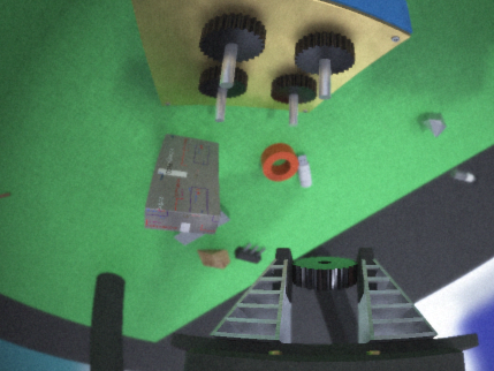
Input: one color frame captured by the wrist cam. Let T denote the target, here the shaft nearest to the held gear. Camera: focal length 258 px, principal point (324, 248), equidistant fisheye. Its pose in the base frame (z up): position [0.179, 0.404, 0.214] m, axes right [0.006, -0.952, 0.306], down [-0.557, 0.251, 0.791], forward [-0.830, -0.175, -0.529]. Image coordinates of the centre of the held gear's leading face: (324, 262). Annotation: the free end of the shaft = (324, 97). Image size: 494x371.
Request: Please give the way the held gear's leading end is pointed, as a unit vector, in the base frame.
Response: [0.67, -0.22, -0.71]
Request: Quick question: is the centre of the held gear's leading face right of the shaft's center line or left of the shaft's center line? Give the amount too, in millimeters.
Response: 0.0 mm
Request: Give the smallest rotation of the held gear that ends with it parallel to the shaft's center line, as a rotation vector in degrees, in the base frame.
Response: [0, 0, 0]
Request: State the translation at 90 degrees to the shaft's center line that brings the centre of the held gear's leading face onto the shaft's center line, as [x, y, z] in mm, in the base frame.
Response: [-0.1, 0.0, -0.1]
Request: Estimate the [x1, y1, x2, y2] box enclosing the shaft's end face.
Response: [318, 94, 330, 99]
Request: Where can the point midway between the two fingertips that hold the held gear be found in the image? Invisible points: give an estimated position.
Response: (324, 255)
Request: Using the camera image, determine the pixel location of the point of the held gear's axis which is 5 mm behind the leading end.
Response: (324, 272)
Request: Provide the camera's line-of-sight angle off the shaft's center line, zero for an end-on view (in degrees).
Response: 65°
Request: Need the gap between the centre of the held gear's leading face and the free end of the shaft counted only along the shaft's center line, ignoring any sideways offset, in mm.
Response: 82.2 mm
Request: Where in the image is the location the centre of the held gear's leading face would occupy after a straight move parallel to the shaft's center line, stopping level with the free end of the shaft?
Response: (324, 97)
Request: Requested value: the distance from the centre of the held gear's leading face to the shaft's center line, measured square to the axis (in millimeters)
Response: 0.2 mm
